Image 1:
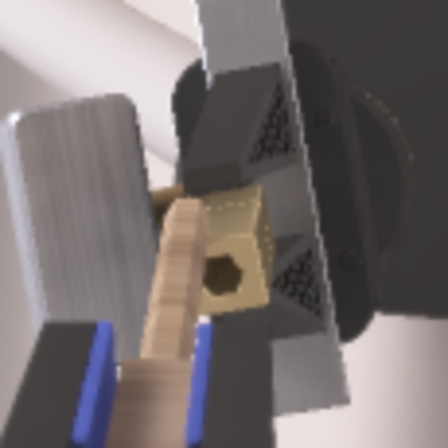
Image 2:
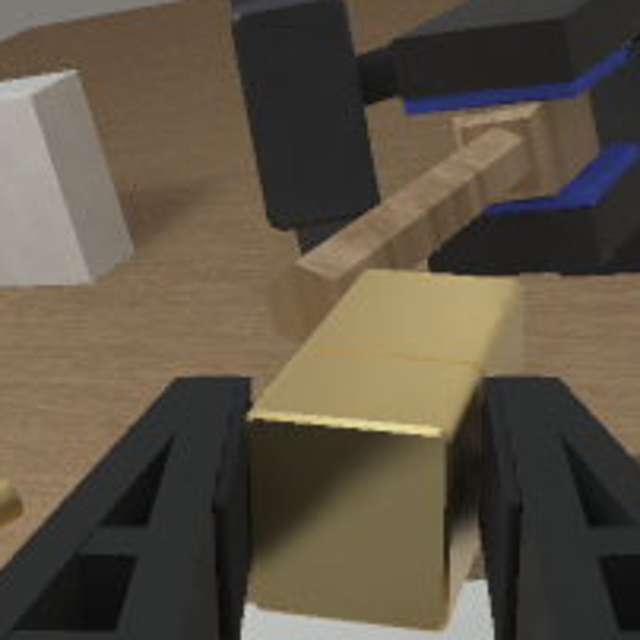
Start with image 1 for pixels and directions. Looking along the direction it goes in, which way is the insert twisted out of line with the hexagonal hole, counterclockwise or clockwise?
It's twisted 14° clockwise out of line.
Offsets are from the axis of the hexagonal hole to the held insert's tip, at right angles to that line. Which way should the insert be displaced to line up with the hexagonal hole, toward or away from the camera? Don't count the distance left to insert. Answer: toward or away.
away
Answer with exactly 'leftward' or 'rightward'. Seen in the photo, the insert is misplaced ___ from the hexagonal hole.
leftward
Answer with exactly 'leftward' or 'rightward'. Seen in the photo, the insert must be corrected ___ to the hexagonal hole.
rightward
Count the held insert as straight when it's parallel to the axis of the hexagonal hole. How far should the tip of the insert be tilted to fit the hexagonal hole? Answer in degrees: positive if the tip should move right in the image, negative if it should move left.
+3°
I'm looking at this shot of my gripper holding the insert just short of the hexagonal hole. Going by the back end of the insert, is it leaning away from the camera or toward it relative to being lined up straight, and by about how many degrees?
Away from the camera, 7°
